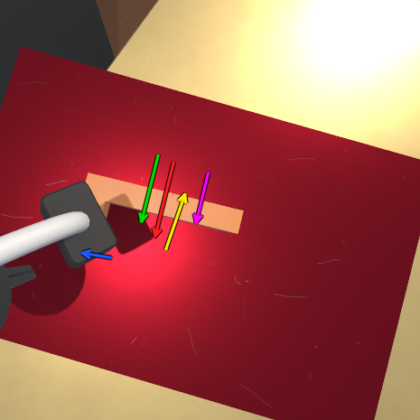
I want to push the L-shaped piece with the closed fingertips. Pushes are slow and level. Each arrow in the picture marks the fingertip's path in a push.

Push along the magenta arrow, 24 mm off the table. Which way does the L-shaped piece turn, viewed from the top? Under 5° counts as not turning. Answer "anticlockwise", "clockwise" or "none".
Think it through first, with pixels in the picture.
The push goes from (208, 173) to (196, 222).
In the picture, it goes mostly down.
The center of mass is at (143, 209).
The push's line passes right of the center of mass.
Pushing down, right of the center of mass, turns it clockwise.
Answer: clockwise
